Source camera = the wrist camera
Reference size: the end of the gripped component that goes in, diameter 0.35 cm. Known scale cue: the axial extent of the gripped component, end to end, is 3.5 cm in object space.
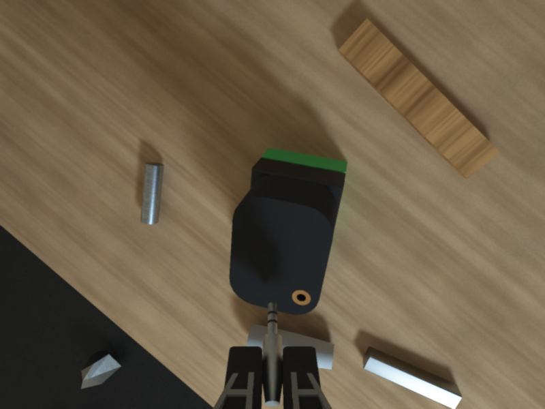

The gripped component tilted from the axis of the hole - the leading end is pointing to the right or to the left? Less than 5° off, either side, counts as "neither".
Left
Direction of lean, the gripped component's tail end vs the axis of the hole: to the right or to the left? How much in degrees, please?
Right, 16°
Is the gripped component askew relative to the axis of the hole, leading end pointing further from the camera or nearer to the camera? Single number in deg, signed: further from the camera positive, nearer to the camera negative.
-13
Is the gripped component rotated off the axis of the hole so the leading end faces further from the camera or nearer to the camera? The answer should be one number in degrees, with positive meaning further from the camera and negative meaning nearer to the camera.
-13
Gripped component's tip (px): (272, 303)
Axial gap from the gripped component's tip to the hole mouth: 7 mm
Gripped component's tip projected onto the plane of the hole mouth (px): (276, 292)
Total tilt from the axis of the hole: 20°
